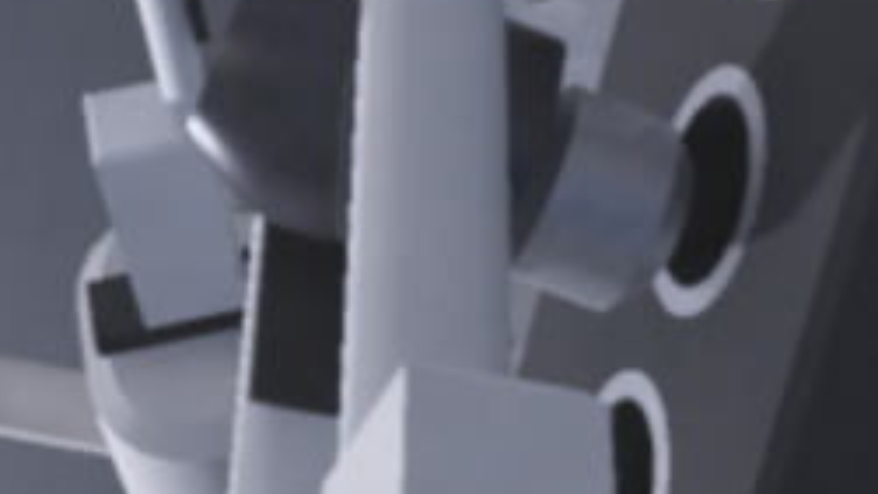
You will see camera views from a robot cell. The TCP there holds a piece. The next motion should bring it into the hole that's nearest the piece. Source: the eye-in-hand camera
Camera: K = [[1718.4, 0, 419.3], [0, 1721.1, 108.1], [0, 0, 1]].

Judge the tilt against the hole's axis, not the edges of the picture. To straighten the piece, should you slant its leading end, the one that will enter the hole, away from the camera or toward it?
away
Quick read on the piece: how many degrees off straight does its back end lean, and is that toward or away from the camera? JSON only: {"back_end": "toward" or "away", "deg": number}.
{"back_end": "away", "deg": 8}
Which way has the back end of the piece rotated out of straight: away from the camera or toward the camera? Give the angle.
Away from the camera, 8°
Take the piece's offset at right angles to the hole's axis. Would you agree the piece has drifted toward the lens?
Yes
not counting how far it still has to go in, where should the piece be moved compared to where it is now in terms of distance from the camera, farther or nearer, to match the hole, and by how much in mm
farther, 2 mm
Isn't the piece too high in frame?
No
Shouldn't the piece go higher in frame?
Yes
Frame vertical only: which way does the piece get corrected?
Toward the top
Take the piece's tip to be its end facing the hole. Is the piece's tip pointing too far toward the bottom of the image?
Yes
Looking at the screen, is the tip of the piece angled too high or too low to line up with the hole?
Too low
